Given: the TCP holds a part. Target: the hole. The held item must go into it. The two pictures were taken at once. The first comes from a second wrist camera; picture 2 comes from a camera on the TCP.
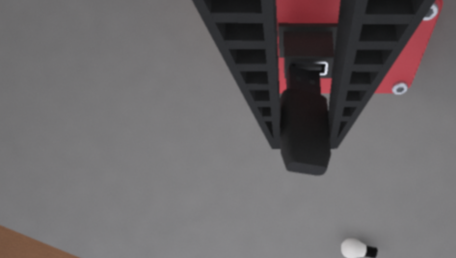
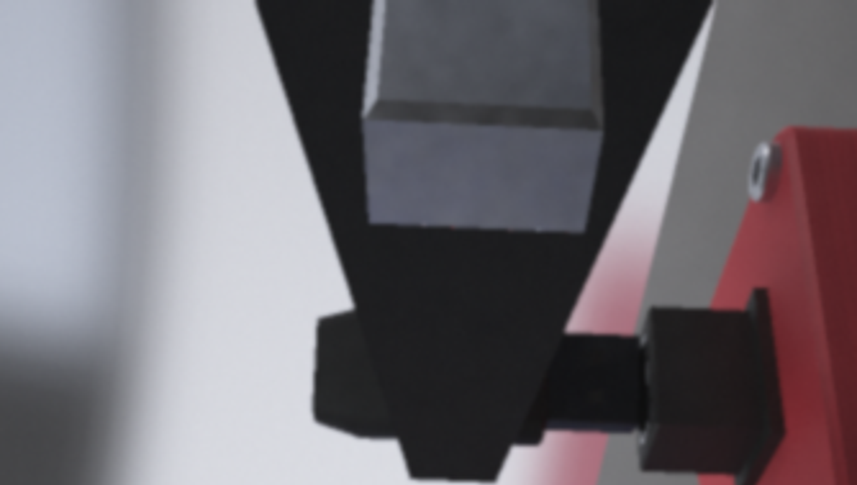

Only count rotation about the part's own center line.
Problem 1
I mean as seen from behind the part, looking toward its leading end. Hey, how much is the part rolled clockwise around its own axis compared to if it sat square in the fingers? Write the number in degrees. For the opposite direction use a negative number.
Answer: 17
